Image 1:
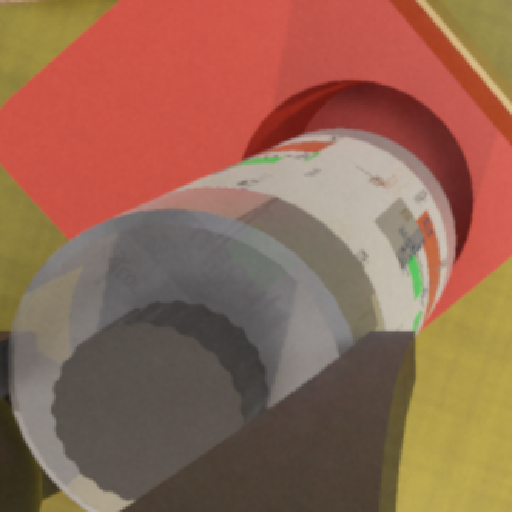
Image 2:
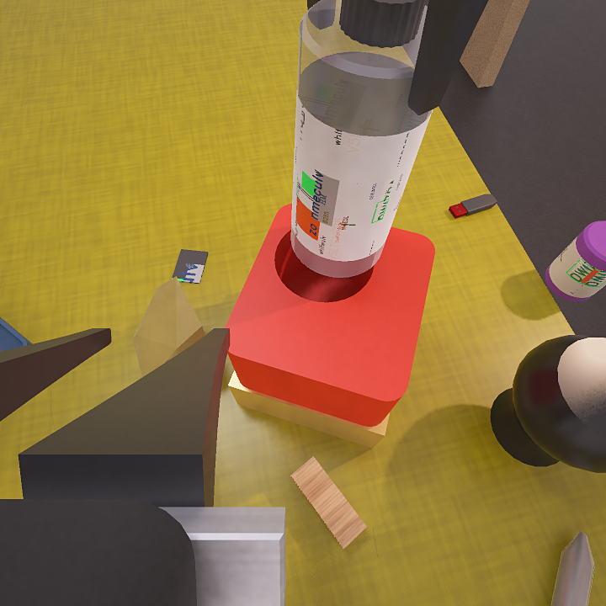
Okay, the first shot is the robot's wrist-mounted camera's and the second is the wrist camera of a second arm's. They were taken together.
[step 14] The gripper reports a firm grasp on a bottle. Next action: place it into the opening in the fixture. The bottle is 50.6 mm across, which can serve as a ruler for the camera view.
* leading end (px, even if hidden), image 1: (347, 236)
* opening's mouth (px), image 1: (355, 199)
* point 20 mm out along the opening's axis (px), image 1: (336, 208)
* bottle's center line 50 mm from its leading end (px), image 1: (290, 287)
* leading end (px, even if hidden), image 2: (336, 241)
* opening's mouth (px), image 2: (324, 258)
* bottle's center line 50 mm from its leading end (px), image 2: (350, 171)
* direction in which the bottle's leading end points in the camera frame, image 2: [-0.05, 0.50, 0.86]
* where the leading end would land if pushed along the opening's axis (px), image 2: (335, 252)
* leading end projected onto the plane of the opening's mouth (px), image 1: (356, 230)

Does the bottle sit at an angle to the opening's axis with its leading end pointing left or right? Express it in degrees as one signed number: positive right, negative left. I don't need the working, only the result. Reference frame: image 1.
0

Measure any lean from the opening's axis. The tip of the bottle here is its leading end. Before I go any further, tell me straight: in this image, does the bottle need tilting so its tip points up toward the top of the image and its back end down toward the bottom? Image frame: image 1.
No

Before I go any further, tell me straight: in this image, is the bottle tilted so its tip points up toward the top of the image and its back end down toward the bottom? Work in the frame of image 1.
Yes

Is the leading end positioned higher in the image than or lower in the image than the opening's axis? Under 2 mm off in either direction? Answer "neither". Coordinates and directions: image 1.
lower

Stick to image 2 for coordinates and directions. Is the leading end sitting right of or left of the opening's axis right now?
right

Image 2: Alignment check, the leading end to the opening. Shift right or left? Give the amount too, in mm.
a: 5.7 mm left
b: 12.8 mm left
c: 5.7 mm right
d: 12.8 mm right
a

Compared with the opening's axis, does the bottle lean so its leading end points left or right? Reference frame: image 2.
left

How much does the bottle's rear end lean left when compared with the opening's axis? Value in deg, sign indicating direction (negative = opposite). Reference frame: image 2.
-2
